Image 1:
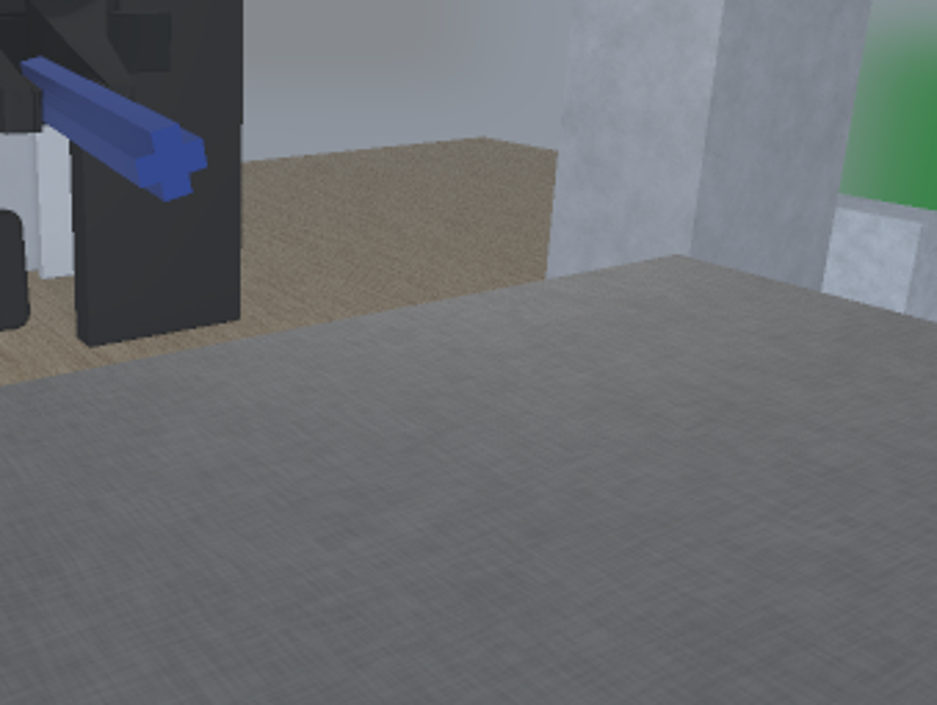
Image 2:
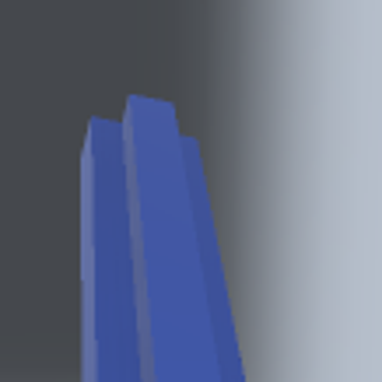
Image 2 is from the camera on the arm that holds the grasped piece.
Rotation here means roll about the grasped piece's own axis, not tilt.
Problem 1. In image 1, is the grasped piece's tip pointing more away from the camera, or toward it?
Toward
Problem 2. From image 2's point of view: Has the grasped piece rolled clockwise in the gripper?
Yes
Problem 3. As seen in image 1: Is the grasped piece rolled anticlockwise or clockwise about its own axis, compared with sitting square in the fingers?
Anticlockwise
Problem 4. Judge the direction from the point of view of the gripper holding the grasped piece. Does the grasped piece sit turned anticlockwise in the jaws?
No
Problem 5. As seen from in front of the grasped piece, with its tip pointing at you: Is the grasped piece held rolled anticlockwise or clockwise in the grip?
Anticlockwise
